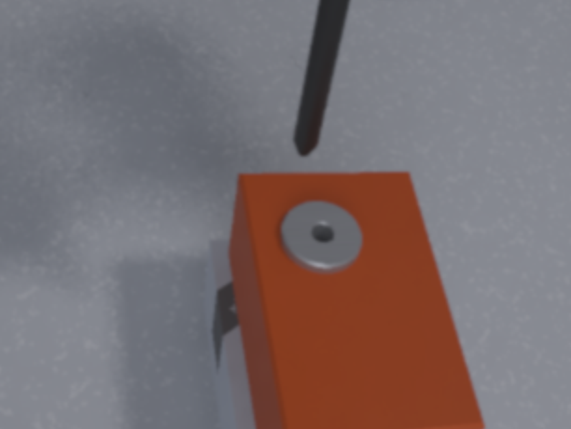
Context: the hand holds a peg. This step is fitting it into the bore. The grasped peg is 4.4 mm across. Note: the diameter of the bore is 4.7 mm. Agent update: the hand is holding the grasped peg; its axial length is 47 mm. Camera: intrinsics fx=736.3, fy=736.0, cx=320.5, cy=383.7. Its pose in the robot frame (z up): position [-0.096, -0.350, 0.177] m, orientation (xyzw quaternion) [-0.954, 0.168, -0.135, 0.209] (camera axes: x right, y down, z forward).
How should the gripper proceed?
Swing the peg's tail end 6.1° toward the viewer, pivoting on its bottom. Shift the peg 0.0073 m to the right and 0.0036 m away from the viewer. Then guide it straight in.
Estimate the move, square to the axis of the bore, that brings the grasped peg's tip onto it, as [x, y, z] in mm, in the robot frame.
[8.0, -1.1, 0.0]
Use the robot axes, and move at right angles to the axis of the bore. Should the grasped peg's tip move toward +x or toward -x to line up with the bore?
+x
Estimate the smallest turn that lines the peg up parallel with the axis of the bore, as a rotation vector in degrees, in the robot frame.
[6, -2, 0]
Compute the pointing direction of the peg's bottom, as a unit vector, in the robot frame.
[-0.04, -0.10, -0.99]
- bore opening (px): (322, 232)
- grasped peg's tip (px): (303, 153)
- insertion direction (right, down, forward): [-0.19, 0.44, 0.88]
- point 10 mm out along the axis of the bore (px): (332, 199)
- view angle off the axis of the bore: 39.8°
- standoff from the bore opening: 0.0228 m
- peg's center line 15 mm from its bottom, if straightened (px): (319, 83)
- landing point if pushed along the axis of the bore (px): (284, 235)
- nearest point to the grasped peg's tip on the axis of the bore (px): (347, 150)
